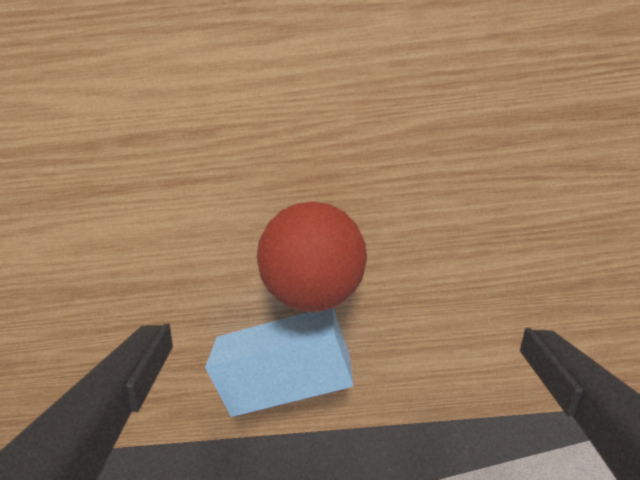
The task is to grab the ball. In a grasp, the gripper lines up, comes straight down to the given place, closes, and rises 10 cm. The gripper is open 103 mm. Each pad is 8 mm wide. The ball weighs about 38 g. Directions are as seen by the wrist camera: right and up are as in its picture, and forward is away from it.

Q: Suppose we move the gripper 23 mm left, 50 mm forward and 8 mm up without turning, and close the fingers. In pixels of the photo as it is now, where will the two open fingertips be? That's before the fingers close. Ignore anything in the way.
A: (162, 287) and (408, 290)

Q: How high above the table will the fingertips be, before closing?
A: 43 mm

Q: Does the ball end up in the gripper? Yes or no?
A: No
